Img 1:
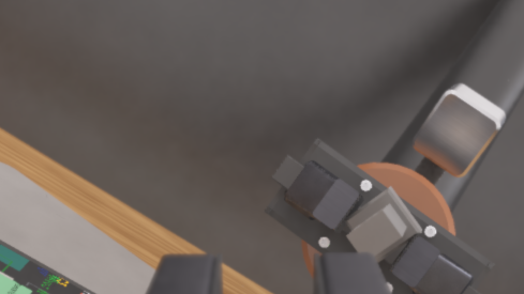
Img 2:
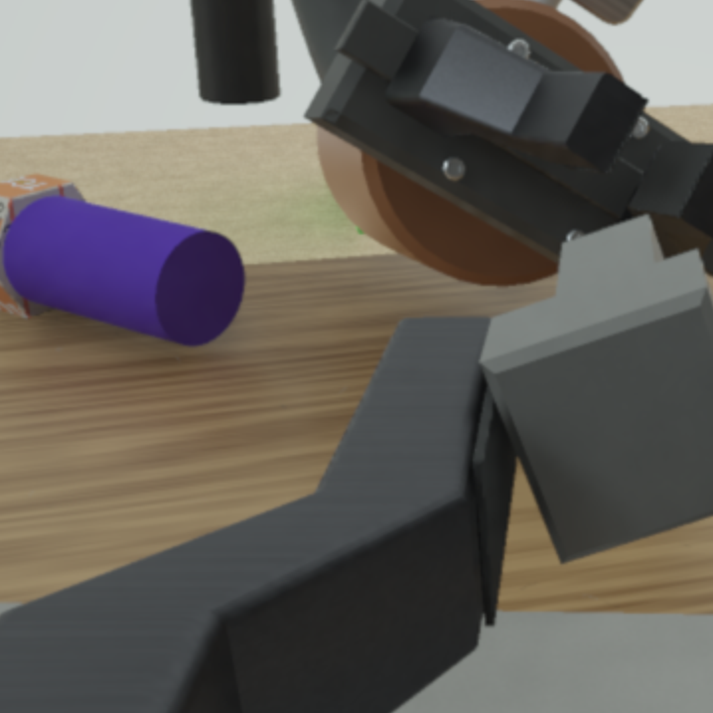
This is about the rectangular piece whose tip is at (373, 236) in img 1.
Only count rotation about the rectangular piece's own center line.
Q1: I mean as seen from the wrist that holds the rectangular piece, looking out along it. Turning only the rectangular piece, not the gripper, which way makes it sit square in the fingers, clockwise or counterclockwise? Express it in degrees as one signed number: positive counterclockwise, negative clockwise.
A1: -18
